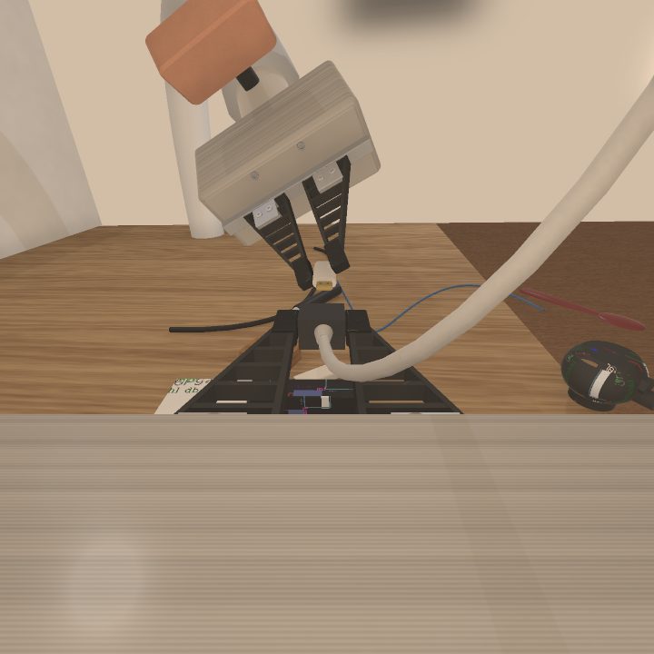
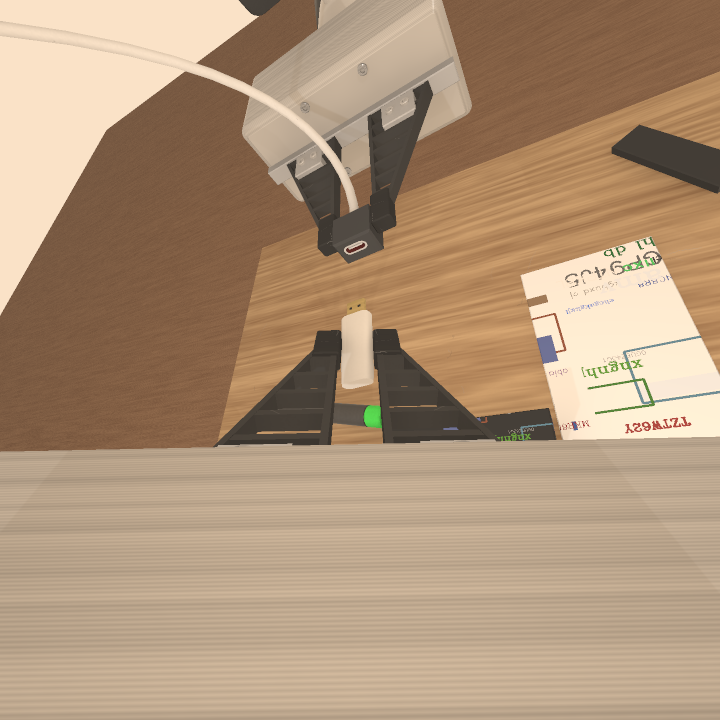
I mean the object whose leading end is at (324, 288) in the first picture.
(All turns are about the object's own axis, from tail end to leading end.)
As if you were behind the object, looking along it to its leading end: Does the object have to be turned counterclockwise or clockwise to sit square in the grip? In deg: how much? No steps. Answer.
Clockwise, 29°
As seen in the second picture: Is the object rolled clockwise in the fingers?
No
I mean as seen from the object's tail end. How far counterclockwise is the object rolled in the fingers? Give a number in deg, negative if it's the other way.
29
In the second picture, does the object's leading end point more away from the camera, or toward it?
Away
